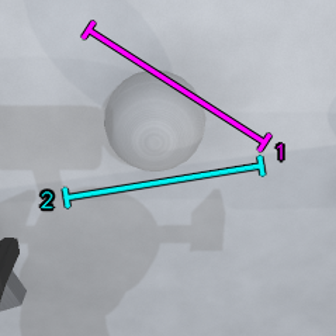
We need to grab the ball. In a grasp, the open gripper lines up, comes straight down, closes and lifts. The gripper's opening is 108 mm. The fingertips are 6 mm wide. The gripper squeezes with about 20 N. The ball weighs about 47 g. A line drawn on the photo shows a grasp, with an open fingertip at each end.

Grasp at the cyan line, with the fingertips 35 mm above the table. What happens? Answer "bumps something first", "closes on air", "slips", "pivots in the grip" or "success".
closes on air
